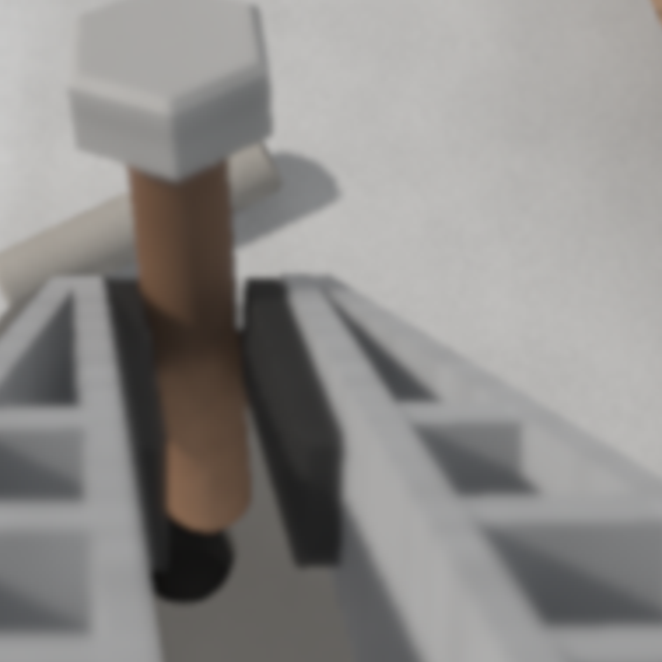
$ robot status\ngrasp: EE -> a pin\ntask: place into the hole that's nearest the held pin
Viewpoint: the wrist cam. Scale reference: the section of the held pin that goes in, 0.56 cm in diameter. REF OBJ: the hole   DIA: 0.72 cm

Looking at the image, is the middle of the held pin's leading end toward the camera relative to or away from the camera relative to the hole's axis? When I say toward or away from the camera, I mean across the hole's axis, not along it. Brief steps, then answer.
Tip at (208, 491), hole at (182, 546)
Gap along the axis ≈ 7.3 mm
Pushed straight in, it lands at (212, 528)
Its miss has a component of 14.2 px away from the camera
Scale that way ≈ 15.92 px/mm
Offset = 14.2 / 15.92 = 0.9 mm
Answer: Away

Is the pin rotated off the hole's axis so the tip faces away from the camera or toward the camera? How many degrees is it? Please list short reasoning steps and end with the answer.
If it were straight, the pin would be seen about 18° from end-on
It's seen about 38° from end-on
Its tail end leans 38 - 18 = 20° away from the camera, so its tip points toward the camera
Answer: 20 deg toward
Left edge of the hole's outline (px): (128, 552)
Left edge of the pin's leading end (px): (164, 495)
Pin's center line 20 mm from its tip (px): (185, 252)
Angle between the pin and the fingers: 71 deg
